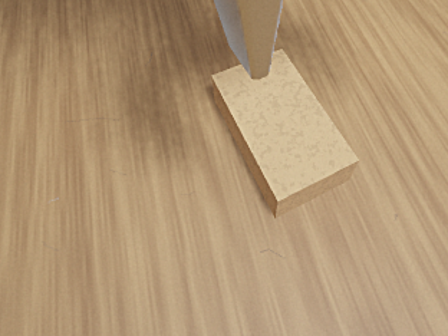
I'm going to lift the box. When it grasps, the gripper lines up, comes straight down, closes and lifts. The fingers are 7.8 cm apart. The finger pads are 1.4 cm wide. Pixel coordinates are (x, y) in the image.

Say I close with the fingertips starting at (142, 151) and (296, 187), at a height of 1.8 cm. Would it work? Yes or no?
No
